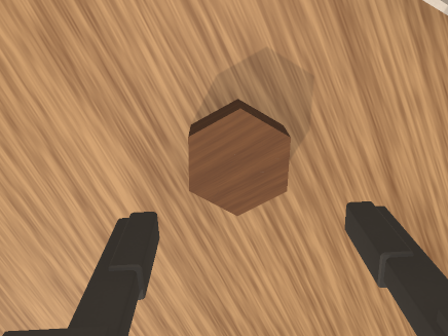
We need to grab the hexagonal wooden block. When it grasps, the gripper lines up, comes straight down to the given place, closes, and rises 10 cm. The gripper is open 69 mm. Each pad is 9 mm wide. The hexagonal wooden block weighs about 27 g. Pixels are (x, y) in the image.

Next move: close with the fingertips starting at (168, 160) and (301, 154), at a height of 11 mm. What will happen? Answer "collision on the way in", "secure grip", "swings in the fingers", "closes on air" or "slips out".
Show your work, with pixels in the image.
Way in: clear.
The fingers overlap it by 10 mm from their tips.
Width at the pads: 49 mm
Once gripped, the pads press on it head-on.
Weight: about 27 g
Center of mass: (237, 157), 0 mm horizontally from the middle of where it's gripped
The pads can hold that.
Answer: secure grip
